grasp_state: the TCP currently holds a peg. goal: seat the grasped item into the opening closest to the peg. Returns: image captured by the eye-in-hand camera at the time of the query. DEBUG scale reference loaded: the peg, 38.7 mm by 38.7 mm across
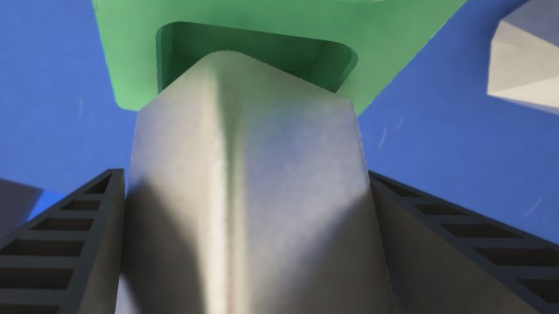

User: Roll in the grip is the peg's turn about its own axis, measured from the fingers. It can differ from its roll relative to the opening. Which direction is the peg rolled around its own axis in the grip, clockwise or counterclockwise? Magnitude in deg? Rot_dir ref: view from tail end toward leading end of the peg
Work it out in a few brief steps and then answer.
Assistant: Across its leading end, its midline runs from (172, 84) to (296, 131)
Square in the fingers, that would run from (161, 103) to (317, 114)
So it's rolled about 31° clockwise
Answer: 31 deg clockwise
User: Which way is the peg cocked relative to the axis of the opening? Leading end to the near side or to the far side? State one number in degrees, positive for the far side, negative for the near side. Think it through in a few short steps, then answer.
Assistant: If it were straight, the peg would be seen about 64° from end-on
It's seen about 61° from end-on
Its tail end leans 64 - 61 = 3° to the near side, so its leading end points to the far side
Answer: 3
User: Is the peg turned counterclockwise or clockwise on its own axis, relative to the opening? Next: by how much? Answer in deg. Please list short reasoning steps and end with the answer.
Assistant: Across its leading end, its midline runs from (172, 84) to (296, 131)
Matched to the opening, that would run from (161, 103) to (316, 115)
So it's rolled about 30° clockwise
Answer: 30 deg clockwise
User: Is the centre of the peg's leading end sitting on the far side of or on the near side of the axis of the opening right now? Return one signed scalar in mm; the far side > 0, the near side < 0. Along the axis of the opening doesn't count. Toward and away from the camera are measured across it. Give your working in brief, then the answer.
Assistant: Leading end at (237, 109), opening at (242, 82)
Gap along the axis ≈ 5.3 mm
Pushed straight in, it lands at (239, 89)
Its miss has a component of 7.8 px to the far side
Scale that way ≈ 2.04 px/mm
Offset = 7.8 / 2.04 = 3.8 mm
Answer: 3.8
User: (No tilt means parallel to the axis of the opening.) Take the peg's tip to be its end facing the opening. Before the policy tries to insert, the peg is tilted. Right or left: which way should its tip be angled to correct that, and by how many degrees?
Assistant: Right, 6 degrees
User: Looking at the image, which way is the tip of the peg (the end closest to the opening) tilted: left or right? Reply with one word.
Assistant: left
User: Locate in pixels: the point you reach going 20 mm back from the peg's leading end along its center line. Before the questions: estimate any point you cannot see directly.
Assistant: (239, 192)
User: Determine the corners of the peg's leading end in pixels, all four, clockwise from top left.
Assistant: (136, 114), (220, 43), (357, 103), (249, 152)
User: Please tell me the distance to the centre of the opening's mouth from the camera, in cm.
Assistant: 10.2 cm
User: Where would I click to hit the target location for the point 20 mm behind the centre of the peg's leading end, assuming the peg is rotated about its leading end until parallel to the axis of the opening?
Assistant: (229, 192)
